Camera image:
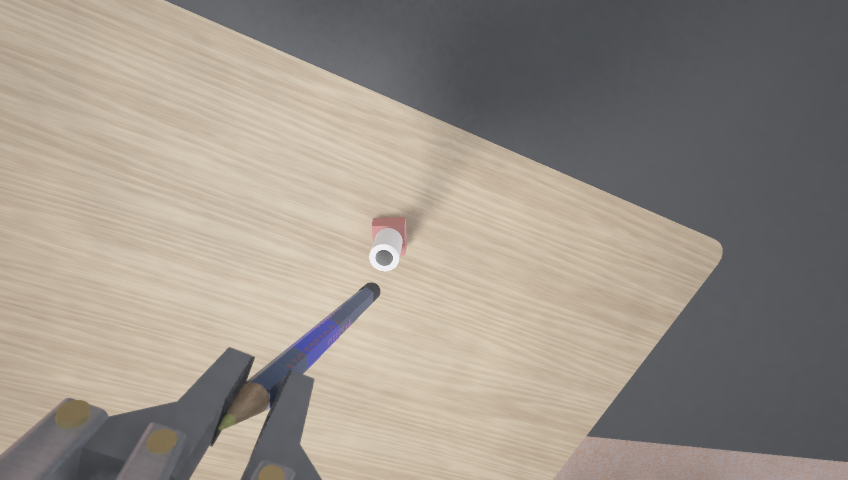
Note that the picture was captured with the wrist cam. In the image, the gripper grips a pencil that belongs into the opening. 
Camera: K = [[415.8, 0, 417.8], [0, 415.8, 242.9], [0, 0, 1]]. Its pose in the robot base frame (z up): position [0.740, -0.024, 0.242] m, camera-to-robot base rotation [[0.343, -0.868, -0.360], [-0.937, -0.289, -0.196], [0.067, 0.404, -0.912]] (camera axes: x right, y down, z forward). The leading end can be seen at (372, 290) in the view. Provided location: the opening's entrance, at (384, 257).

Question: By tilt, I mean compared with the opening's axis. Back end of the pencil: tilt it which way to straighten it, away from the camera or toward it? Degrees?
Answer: Away from the camera, 15°
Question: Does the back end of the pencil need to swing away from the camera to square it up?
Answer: Yes
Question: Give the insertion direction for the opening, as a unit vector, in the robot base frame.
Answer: [0.04, -0.10, -0.99]
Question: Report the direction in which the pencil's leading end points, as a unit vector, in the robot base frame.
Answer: [-0.20, -0.29, -0.93]
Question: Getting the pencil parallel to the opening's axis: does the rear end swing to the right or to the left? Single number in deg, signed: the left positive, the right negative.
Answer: -10
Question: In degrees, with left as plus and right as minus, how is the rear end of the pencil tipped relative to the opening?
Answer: +10°
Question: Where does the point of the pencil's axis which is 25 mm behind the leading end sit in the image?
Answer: (358, 303)
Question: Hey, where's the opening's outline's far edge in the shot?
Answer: (382, 265)
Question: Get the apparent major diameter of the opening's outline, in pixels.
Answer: 18
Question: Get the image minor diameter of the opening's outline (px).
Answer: 16
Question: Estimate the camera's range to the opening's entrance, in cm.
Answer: 24.6 cm
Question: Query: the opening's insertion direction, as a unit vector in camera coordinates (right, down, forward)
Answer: [0.04, -0.41, 0.91]
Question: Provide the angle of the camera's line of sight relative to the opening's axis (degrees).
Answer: 27
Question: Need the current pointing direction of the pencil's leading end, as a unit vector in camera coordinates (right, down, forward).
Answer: [0.14, -0.12, 0.98]
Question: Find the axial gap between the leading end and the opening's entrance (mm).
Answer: 38.9
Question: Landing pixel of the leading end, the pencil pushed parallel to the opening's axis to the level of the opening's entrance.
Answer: (381, 257)
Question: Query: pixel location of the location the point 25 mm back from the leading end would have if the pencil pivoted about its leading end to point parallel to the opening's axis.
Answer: (364, 319)
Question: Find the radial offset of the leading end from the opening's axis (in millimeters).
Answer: 1.5
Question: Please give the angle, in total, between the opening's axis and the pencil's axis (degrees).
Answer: 18
